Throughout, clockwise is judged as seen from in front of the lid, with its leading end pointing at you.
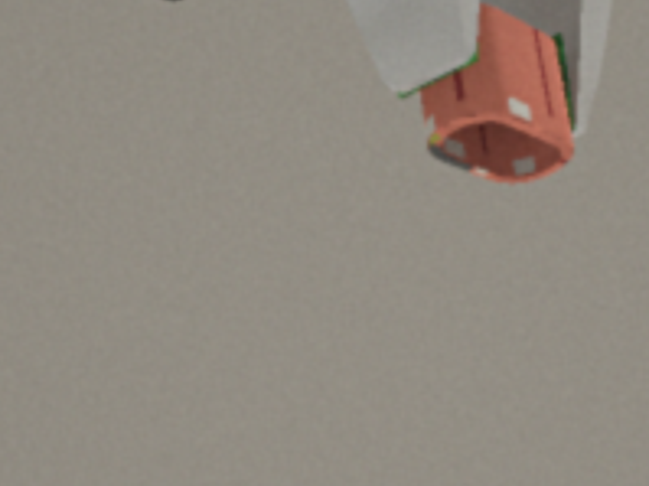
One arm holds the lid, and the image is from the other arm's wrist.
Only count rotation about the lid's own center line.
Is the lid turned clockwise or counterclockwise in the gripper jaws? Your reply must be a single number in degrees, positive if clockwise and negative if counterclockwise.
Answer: -7
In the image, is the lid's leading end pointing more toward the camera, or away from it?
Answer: toward
